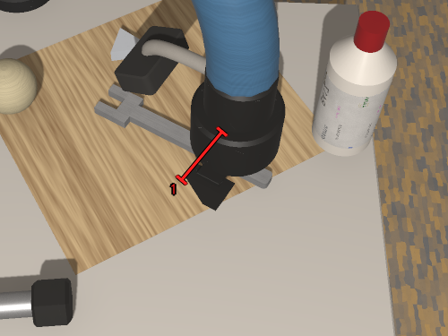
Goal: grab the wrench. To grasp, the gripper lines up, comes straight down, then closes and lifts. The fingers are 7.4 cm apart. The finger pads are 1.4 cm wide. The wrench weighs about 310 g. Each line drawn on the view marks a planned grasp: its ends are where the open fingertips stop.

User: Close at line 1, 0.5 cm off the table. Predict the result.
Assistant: It's held firmly, and lifts cleanly.
